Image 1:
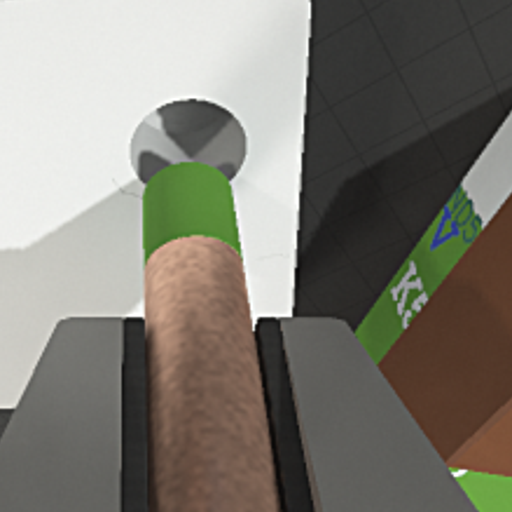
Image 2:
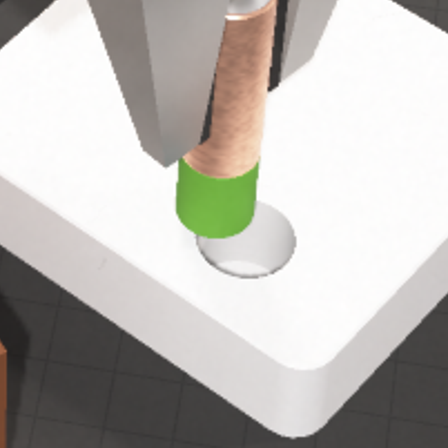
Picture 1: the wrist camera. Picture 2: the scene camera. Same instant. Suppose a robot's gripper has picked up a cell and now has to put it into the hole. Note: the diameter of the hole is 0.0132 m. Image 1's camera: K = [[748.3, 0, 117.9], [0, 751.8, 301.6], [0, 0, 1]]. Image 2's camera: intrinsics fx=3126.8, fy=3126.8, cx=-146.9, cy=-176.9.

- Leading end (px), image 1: [187, 197]
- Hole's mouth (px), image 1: [187, 151]
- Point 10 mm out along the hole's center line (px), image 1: [193, 207]
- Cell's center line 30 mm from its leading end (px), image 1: [204, 407]
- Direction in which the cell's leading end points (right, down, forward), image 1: [0.01, -0.72, 0.70]
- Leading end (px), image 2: [214, 208]
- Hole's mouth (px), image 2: [245, 238]
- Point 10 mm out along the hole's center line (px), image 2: [250, 190]
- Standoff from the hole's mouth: 1 mm
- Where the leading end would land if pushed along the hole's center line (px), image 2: [214, 213]
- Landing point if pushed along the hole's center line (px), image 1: [186, 191]
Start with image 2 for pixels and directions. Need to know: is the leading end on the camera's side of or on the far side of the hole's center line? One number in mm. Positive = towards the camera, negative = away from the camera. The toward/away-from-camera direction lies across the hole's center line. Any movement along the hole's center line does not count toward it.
-3
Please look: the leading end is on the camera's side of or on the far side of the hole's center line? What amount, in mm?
Far side, 3 mm
